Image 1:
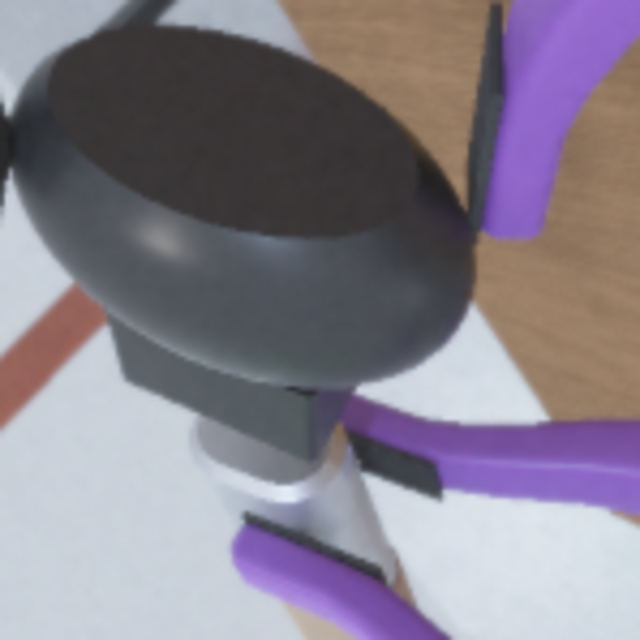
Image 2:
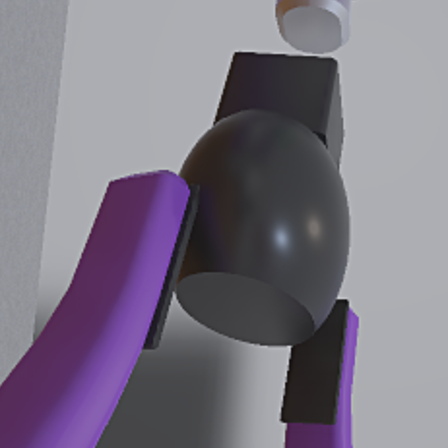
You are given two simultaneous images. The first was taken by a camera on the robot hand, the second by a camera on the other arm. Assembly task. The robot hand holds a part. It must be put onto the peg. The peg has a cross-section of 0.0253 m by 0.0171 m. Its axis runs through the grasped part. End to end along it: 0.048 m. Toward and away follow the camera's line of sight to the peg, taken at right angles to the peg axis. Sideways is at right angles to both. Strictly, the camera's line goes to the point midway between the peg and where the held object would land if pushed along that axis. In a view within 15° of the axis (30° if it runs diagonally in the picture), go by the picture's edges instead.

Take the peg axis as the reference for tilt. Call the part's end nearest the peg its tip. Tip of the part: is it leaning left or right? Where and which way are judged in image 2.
Right.
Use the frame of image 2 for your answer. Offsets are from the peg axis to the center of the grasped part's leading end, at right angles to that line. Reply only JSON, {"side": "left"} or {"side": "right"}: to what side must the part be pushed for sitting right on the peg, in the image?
{"side": "right"}
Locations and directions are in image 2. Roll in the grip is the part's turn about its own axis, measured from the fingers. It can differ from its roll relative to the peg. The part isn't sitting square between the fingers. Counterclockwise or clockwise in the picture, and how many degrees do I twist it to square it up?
Counterclockwise, 23°
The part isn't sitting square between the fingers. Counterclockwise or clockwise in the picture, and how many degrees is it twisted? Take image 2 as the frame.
Clockwise, 23°
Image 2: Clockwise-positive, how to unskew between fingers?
-23°
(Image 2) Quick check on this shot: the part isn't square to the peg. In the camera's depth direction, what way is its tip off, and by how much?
Away from the camera, 10°
